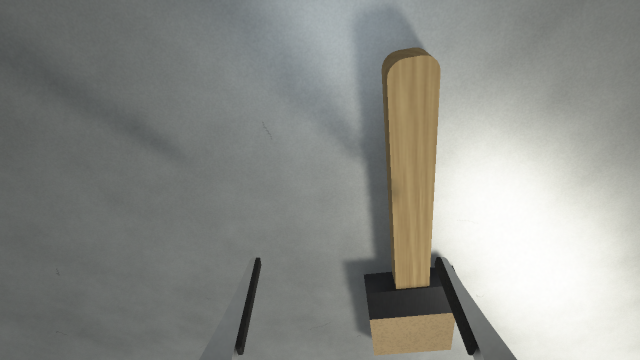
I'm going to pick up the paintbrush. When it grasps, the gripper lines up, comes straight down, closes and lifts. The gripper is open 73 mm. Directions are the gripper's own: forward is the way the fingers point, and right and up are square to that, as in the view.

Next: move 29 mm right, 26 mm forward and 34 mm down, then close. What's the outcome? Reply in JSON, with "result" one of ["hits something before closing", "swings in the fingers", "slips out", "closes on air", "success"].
{"result": "success"}
